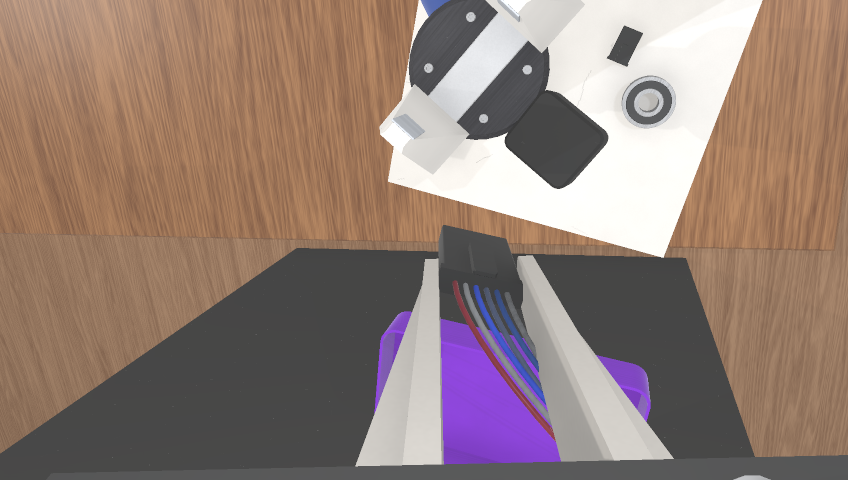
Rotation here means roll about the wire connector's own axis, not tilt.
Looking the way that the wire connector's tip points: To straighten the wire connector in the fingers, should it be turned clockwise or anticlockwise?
anticlockwise
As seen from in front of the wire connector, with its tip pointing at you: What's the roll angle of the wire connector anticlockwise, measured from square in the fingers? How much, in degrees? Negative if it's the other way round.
15
